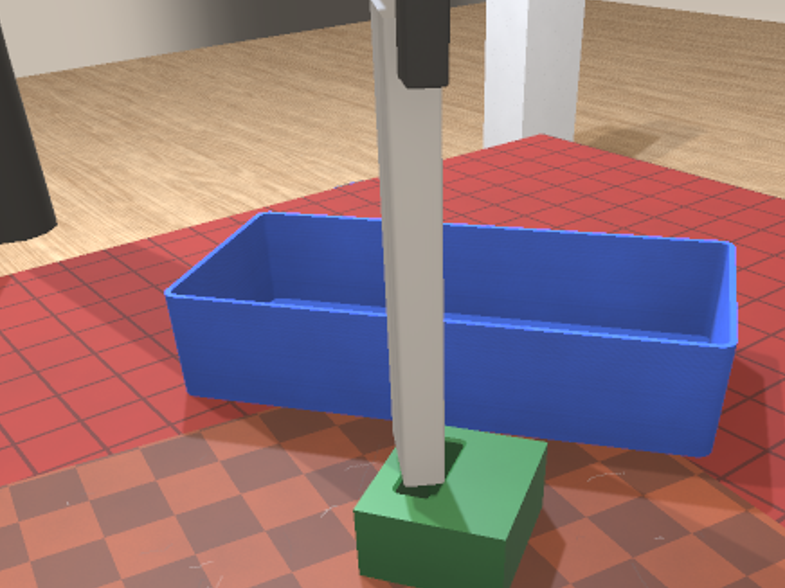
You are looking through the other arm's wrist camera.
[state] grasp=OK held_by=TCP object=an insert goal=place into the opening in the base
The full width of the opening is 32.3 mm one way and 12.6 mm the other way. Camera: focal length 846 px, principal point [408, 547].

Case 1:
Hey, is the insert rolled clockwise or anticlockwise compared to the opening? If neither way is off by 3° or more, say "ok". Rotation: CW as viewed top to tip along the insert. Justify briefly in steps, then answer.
Across its tip, its midline runs from [398, 457] to [437, 453]
Matched to the opening, that would run from [399, 451] to [436, 458]
So it's rolled about 27° anticlockwise
Answer: anticlockwise
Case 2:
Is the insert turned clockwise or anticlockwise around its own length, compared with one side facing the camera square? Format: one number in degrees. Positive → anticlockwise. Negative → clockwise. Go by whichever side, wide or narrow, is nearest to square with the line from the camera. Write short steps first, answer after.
Across its tip, its midline runs from [398, 457] to [437, 453]
Square to the camera, that would run from [398, 455] to [437, 454]
So it's rolled about 7° anticlockwise
Answer: +7
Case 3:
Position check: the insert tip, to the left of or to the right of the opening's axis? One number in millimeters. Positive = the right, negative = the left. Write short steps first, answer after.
Tip at [417, 455], opening at [430, 465]
Gap along the axis ≈ 6.5 mm
Pushed straight in, it lands at [418, 472]
Its miss has a component of 12.6 px to the left
Scale that way ≈ 3.2 px/mm
Offset = 12.6 / 3.2 = 3.9 mm
Answer: -3.9
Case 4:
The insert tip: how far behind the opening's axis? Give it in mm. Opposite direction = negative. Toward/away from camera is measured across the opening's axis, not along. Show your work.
Tip at [417, 455], opening at [430, 465]
Gap along the axis ≈ 6.5 mm
Pushed straight in, it lands at [418, 472]
Its miss has a component of 7.0 px toward the viewer
Scale that way ≈ 1.83 px/mm
Offset = 7.0 / 1.83 = 3.8 mm
Answer: -3.8
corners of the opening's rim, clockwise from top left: [428, 435], [465, 441], [433, 498], [393, 490]
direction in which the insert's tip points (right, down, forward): [0.03, 0.77, 0.64]
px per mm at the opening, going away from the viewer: 1.8
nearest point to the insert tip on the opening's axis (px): [430, 447]
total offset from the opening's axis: 5.5 mm
